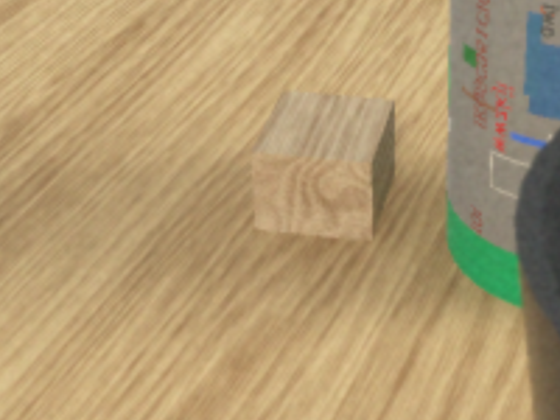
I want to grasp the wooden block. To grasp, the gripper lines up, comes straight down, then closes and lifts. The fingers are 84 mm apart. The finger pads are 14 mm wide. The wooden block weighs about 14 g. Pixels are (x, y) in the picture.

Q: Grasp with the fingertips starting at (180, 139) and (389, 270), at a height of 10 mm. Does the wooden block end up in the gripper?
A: No
